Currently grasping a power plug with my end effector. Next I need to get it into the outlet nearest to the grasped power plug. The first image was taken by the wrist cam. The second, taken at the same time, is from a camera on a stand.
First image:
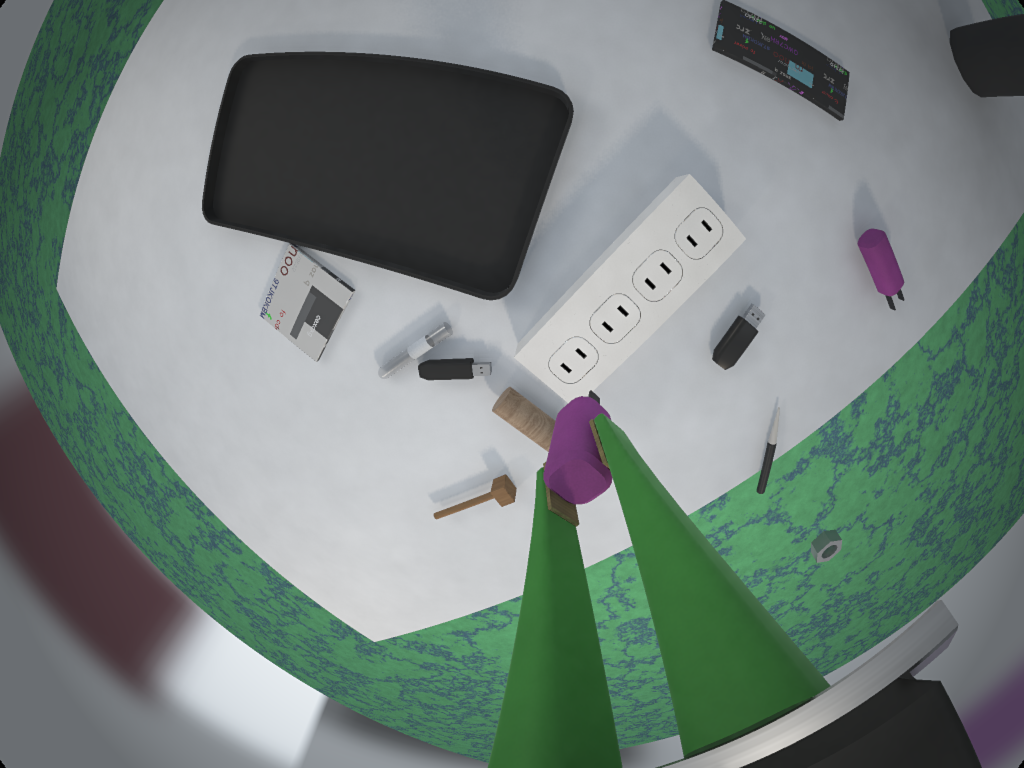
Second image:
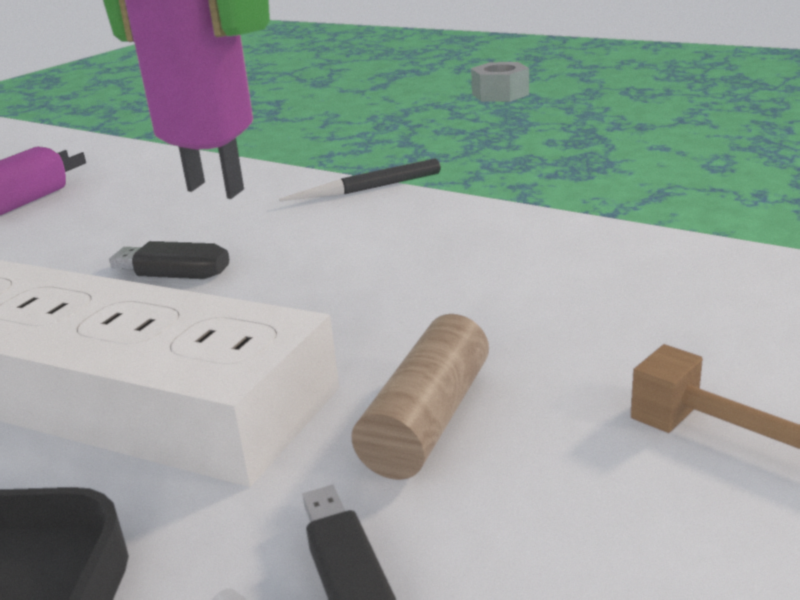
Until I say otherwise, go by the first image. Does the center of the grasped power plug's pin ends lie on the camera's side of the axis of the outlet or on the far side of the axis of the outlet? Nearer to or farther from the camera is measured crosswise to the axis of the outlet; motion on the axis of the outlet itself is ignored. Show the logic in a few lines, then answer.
The first image: tip at [585, 402], outlet at [573, 360]
The second image: tip at [216, 191], outlet at [223, 339]
Let g be the gap along the axis, d the offset away from the first image's camera, and s the offset to the right in the first image
s ≈ 3.5 mm
In the first image it looks 21.2 mm out along the axis: 0.36 g + 0.93 d - 0.02 s = 21.2
In the second image it looks 39.4 mm out along the axis: 0.88 g + 0.09 d + 0.47 s = 39.4
Solving: g = 42.2 mm, d = 6.5 mm
=> Far side

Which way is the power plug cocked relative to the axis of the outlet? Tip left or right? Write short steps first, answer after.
Tip at [585, 402]
50 mm back along its center line: [579, 460]
If it were straight, that would be at [592, 461]
The difference has a component of 13.1 px left
At about 2.58 px/mm, that's 13.1 / 2.58 = 5.1 mm
Its rear end leans asin(5.1 / 50) = 6° that way, so its tip points right
=> Right

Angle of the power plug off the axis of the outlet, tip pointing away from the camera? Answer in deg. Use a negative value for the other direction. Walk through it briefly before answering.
If it were straight, the power plug would be seen about 28° from end-on
It's seen about 27° from end-on
Its rear end leans 28 - 27 = 1° towards the camera, so its tip points away from the camera
=> 1

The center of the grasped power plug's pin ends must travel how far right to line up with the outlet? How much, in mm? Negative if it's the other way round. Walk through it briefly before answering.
Tip at [585, 402], outlet at [573, 360]
Gap along the axis ≈ 42.4 mm
Pushed straight in, it lands at [580, 369]
Its miss has a component of 5.9 px right
Scale that way ≈ 1.69 px/mm
Offset = 5.9 / 1.69 = 3.5 mm
=> -3.5
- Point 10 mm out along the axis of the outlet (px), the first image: [574, 367]
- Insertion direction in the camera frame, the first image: [0.10, -0.42, 0.90]
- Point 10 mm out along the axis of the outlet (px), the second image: [217, 308]
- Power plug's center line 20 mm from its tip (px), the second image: [203, 121]
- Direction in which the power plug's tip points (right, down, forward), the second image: [0.04, 0.83, 0.55]
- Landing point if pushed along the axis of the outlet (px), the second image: [241, 328]

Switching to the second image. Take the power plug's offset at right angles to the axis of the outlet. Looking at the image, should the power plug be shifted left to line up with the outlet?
Yes

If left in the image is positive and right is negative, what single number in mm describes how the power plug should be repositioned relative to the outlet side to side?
+5.5 mm
